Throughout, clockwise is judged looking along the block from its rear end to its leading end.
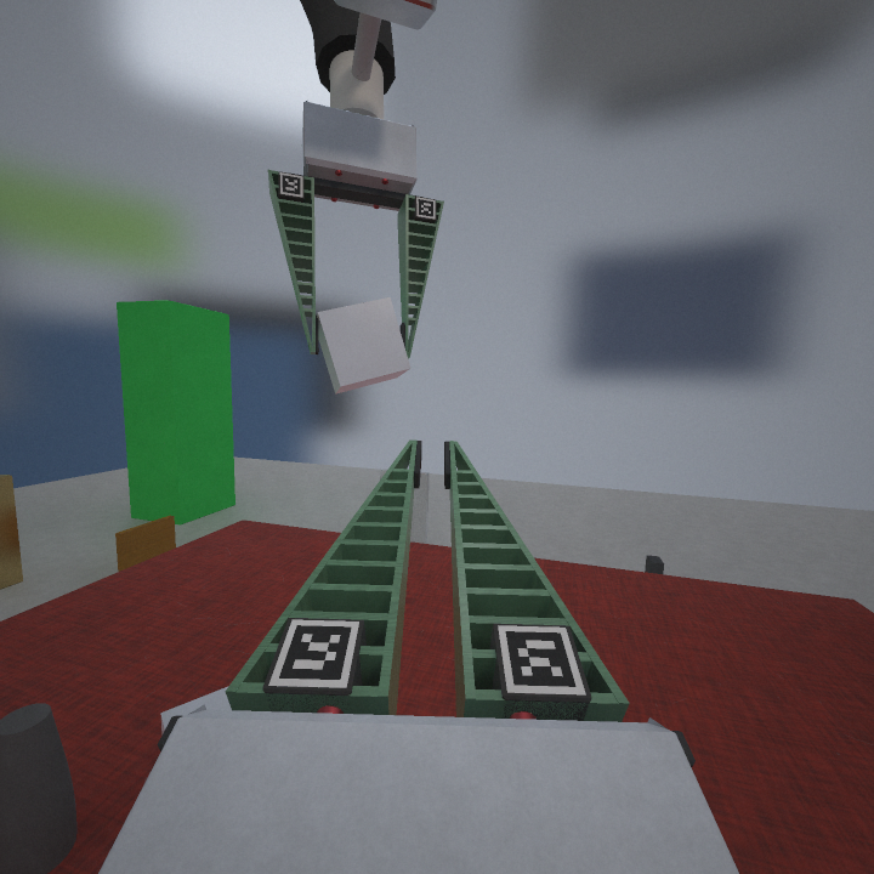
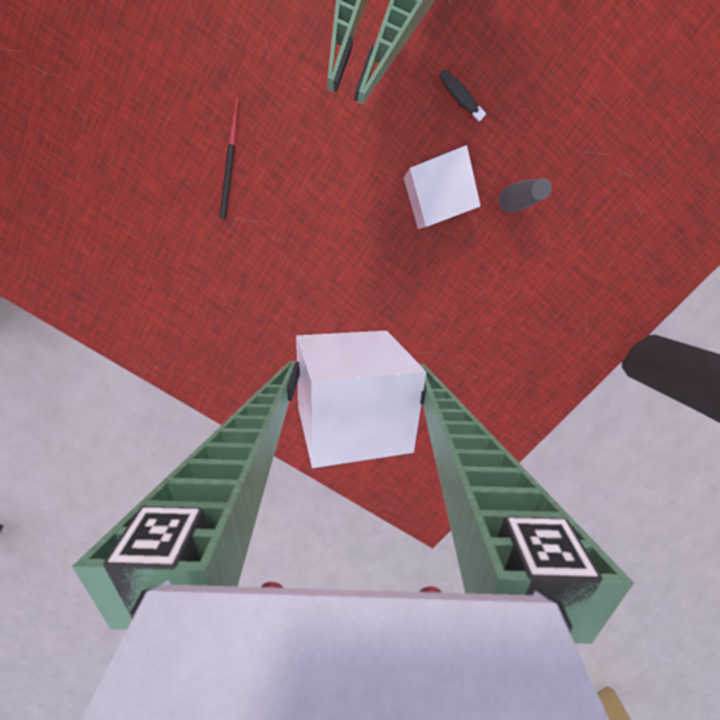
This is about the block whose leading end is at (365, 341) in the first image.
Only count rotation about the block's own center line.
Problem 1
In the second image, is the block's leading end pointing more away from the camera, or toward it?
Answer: Toward
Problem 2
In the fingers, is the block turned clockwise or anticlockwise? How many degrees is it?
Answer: Clockwise, 16°
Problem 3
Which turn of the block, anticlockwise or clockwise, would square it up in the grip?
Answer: Anticlockwise
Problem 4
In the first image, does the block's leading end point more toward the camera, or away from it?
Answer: Toward
